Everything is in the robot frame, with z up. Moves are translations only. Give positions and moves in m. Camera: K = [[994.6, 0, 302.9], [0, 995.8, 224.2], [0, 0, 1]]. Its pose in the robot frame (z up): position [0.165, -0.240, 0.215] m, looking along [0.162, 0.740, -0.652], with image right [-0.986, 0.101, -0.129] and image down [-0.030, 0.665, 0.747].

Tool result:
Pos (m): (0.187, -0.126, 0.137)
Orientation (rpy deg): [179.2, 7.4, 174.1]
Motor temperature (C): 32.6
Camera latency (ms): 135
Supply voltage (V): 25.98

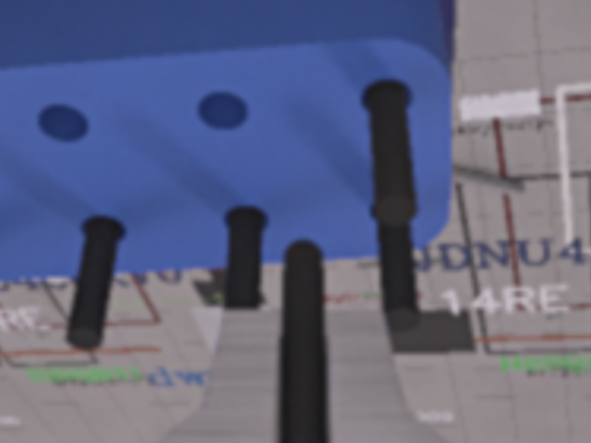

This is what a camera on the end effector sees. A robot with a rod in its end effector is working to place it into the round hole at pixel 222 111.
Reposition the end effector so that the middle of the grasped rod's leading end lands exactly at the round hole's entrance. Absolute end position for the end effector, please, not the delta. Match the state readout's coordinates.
(0.202, -0.134, 0.116)
